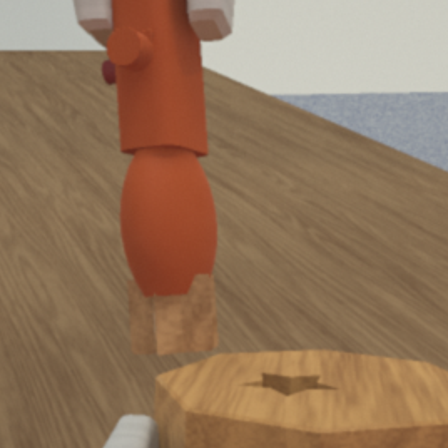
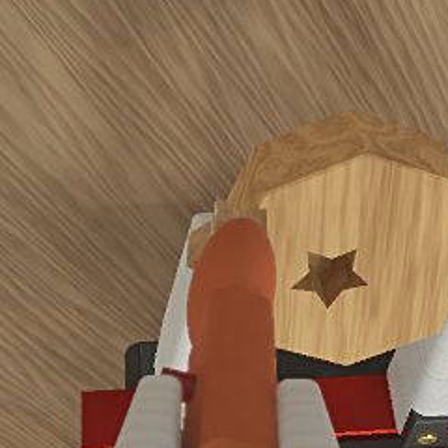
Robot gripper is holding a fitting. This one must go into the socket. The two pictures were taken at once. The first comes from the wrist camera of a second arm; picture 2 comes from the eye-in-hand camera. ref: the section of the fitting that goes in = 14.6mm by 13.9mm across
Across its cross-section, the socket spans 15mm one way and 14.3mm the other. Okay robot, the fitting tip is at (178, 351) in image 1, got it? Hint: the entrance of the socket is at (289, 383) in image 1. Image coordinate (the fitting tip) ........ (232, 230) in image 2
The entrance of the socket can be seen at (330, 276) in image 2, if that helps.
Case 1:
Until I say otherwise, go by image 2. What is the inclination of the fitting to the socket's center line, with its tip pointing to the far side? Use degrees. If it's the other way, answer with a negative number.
+8.7
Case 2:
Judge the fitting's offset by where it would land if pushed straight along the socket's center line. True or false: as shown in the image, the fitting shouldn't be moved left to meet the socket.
True
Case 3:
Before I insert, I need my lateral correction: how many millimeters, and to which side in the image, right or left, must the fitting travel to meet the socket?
15.6 mm, right
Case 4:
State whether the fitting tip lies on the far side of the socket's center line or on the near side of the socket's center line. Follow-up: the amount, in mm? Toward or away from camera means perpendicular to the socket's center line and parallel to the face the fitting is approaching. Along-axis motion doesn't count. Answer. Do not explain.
16.7 mm to the near side
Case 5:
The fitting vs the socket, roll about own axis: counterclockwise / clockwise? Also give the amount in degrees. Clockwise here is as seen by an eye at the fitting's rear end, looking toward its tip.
15.6° clockwise
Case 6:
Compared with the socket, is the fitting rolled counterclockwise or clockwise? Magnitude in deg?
15.6° clockwise
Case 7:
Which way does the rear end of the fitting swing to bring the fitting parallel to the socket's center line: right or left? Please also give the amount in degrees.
4.5° right
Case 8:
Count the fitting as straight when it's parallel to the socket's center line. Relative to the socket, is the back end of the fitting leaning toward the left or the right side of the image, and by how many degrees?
Toward the left side, 4.5 degrees
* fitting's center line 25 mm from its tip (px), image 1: (168, 199)
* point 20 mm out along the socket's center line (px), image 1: (293, 249)
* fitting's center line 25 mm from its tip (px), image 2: (230, 308)
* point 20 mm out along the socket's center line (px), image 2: (350, 350)
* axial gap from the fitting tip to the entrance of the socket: 1.4 mm
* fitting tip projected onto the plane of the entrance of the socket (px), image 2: (231, 225)
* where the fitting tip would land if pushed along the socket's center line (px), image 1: (178, 359)
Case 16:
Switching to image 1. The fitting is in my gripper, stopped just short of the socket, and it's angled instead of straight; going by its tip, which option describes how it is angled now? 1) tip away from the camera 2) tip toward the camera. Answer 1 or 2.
2
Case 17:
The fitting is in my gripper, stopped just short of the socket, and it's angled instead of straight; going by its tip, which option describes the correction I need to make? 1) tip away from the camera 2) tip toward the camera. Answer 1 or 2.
1
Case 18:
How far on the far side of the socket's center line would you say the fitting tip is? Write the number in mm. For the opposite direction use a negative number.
+14.9
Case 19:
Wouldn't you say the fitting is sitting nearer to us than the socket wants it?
No
